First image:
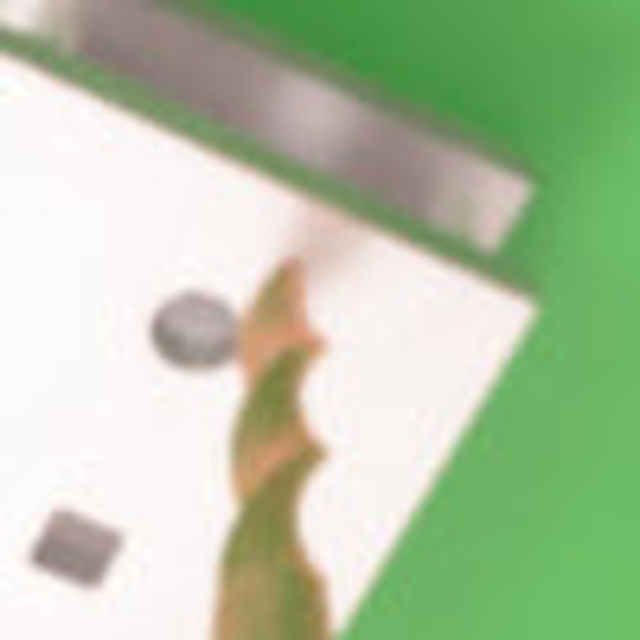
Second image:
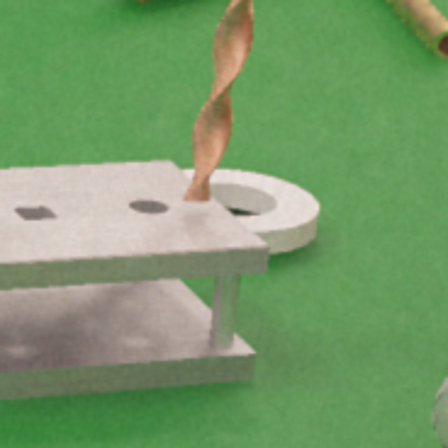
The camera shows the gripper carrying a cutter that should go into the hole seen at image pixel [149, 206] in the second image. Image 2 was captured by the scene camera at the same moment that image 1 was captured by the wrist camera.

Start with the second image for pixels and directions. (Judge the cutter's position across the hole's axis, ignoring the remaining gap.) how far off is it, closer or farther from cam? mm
closer, 1.0 mm

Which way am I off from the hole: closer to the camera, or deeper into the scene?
Closer to the camera.

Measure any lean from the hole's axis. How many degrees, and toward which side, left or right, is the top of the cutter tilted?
6 degrees, right

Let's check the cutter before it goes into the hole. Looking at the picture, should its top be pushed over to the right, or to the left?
Left

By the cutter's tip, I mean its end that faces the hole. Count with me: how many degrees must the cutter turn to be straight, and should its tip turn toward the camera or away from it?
3 degrees, away from the camera.

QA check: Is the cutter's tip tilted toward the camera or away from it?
The tip is tilted 3° toward the camera.

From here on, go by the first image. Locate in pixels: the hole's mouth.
(196, 332)

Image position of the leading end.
(287, 297)

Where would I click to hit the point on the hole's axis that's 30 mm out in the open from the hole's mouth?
(154, 535)

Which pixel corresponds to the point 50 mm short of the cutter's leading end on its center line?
(272, 598)

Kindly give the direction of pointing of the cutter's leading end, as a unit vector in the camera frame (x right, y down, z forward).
[-0.07, -0.27, 0.96]

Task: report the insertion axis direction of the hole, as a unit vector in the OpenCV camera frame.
[-0.02, -0.37, 0.93]

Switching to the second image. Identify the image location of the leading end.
(196, 199)

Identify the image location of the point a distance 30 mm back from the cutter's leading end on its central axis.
(229, 56)

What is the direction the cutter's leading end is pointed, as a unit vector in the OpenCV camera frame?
[-0.17, 0.89, 0.43]

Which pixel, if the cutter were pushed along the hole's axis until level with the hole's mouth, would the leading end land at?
(195, 212)

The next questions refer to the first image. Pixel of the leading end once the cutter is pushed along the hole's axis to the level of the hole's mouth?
(289, 281)

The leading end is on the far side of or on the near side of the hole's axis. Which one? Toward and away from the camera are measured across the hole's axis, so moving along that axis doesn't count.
Near side

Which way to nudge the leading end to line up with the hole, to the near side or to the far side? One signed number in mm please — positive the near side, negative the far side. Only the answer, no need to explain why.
-6.4

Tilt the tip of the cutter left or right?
Right
